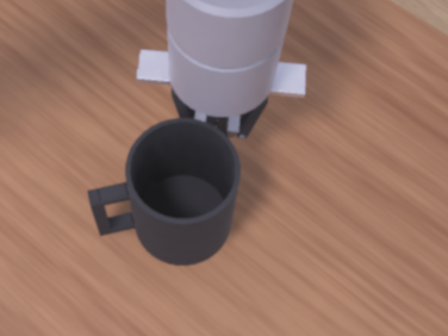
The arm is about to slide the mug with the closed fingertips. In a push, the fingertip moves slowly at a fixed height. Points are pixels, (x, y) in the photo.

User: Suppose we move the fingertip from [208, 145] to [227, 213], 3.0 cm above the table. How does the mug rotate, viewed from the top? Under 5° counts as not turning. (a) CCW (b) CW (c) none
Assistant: b
